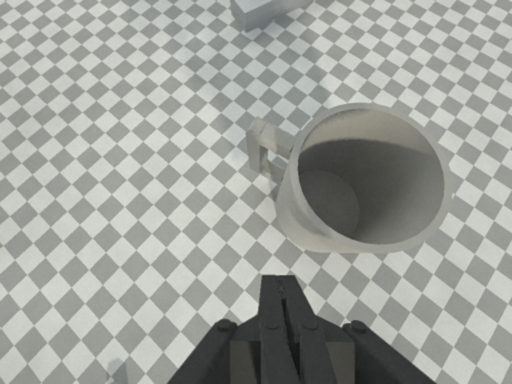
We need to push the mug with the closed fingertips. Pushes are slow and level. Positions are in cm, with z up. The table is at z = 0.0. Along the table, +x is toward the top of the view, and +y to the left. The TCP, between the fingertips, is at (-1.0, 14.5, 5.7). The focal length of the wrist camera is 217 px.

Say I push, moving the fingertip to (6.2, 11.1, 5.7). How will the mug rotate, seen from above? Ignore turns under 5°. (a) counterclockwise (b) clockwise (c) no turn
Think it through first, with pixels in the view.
The push goes from (278, 291) to (331, 163).
In the view, it goes mostly up.
The center of mass is at (324, 192). Projected to the push's height, it's at (334, 184).
The push's line passes left of the center of mass.
Pushing up, left of the center of mass, turns it clockwise.
Answer: b

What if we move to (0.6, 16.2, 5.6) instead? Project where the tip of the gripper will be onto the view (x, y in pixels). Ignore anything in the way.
(245, 259)

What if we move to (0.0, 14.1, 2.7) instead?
(279, 267)

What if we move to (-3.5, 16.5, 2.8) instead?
(242, 327)
